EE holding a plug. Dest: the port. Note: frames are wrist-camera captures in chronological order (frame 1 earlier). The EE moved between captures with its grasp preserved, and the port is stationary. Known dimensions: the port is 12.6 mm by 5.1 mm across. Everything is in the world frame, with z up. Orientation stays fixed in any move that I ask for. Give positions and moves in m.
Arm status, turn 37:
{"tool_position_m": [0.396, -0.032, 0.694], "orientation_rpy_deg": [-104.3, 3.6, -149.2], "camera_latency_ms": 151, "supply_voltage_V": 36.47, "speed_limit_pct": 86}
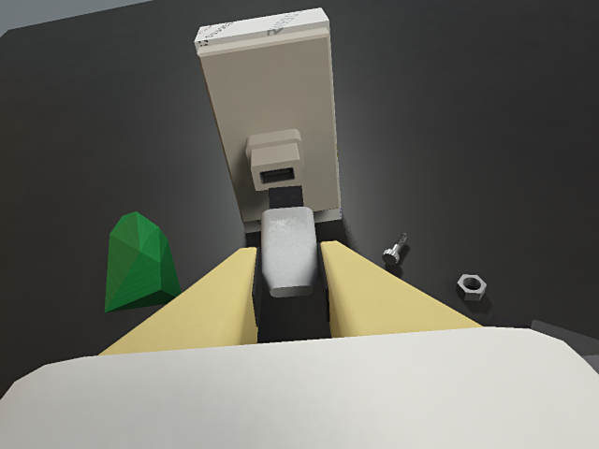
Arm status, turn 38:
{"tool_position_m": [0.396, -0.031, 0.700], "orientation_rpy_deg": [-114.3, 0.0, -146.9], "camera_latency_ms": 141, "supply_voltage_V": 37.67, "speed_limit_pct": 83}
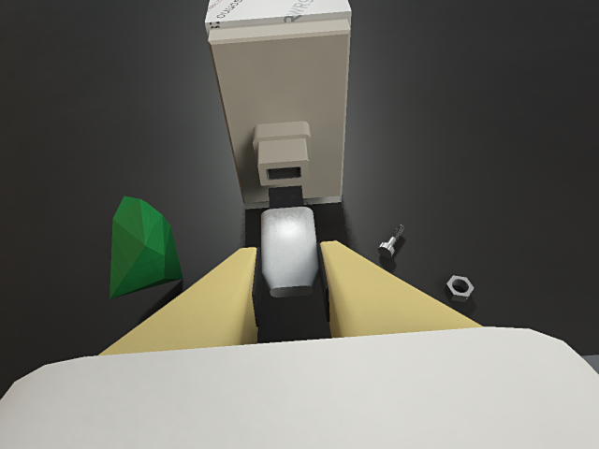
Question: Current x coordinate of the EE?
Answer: 0.396 m
